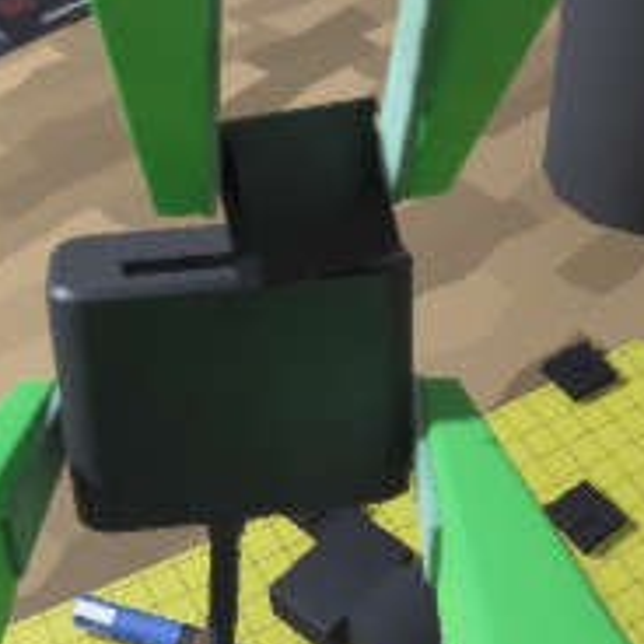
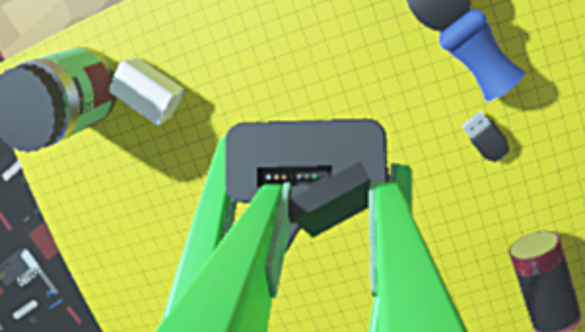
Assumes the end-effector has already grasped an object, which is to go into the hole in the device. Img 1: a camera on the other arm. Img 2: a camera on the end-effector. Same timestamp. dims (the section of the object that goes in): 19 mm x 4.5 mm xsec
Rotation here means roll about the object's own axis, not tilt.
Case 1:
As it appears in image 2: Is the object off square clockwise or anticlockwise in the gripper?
anticlockwise
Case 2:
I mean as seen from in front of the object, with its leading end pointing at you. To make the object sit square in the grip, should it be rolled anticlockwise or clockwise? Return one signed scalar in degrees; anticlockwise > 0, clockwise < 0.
26
